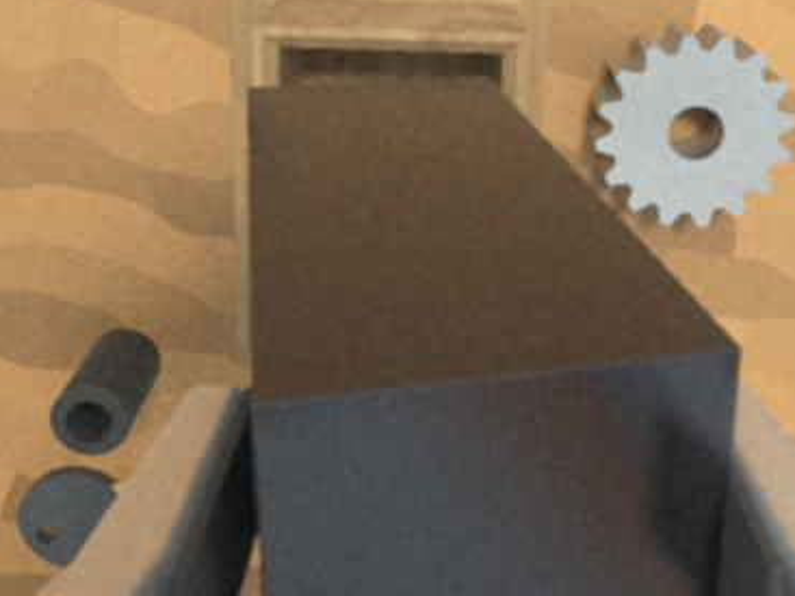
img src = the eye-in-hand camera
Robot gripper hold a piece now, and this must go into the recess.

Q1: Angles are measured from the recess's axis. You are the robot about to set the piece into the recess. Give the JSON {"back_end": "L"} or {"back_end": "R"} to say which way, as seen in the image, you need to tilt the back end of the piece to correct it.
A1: {"back_end": "L"}
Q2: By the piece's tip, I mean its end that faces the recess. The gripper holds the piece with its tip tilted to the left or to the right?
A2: The tip is tilted to the left.
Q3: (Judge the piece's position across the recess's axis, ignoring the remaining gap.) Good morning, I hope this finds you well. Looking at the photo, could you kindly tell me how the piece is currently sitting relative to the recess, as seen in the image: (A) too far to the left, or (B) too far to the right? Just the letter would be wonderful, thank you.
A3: A
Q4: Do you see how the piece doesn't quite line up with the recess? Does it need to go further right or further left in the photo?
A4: It needs to go further right.
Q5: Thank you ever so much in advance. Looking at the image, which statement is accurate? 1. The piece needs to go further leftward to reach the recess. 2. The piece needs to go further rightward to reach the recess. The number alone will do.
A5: 2
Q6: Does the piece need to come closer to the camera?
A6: Yes.
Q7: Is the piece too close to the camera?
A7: No.
